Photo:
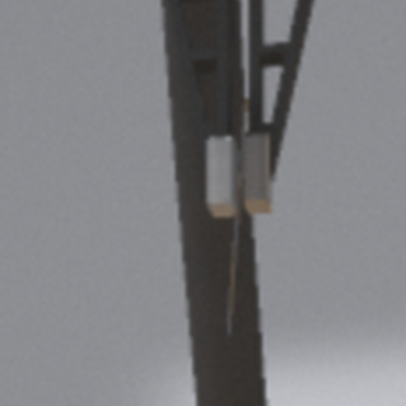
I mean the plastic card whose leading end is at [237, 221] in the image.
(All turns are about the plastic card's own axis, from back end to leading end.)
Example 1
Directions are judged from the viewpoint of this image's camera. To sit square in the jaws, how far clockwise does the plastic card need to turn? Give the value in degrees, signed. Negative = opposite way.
-11
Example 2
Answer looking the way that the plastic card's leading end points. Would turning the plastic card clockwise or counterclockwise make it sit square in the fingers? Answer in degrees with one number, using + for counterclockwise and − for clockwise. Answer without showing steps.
-11
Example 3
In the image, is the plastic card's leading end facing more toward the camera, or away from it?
Toward
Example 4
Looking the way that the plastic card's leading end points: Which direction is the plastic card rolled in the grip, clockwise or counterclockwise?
Counterclockwise
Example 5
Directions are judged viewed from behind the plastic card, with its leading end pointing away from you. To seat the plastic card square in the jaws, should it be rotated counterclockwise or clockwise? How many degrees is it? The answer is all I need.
Clockwise, 11 degrees
